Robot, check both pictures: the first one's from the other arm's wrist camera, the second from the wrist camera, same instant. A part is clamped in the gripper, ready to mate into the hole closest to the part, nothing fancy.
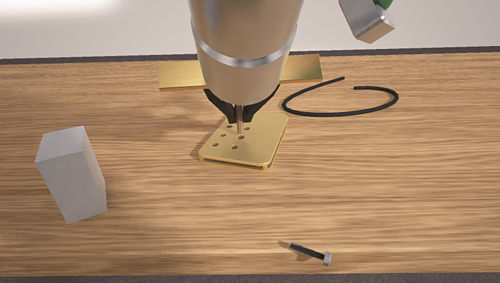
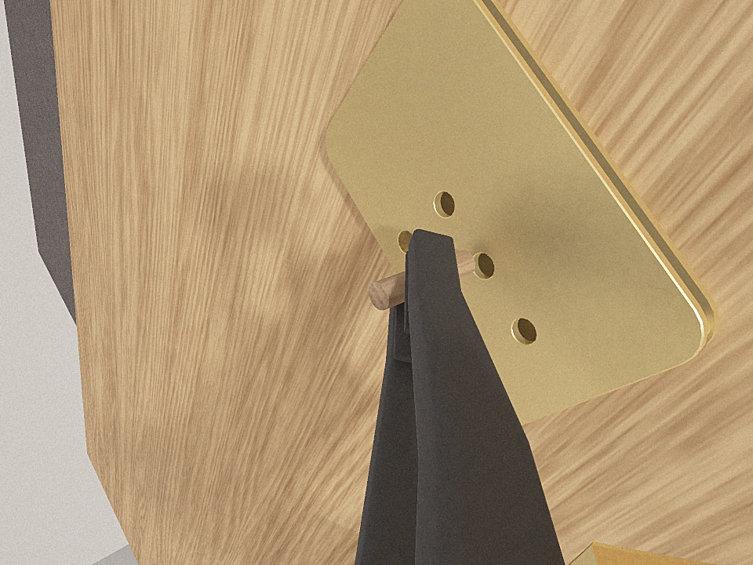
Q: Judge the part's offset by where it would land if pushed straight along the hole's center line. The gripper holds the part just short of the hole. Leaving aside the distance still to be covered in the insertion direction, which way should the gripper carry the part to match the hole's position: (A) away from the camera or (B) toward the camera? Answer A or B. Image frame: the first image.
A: B
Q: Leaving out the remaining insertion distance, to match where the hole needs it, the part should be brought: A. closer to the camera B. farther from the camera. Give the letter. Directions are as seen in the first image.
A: A
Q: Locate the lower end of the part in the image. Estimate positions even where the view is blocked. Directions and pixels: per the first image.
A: (240, 132)
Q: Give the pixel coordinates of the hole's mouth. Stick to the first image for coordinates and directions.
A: (240, 137)
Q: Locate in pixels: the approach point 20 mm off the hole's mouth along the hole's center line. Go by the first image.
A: (240, 122)
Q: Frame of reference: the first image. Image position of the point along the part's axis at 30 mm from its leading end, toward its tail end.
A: (239, 109)
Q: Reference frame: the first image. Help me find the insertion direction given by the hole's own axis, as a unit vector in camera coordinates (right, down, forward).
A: [0.03, 0.86, 0.50]
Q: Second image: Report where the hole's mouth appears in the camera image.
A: (482, 266)
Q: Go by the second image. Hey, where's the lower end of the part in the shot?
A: (465, 262)
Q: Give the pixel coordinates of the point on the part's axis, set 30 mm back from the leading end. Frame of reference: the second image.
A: (397, 289)
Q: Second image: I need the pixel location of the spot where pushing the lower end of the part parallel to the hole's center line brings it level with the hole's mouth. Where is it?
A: (474, 259)
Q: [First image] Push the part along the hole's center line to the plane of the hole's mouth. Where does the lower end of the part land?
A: (240, 135)
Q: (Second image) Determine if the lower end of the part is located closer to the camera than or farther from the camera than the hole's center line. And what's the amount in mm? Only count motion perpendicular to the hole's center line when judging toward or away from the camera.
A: Farther, 2.0 mm
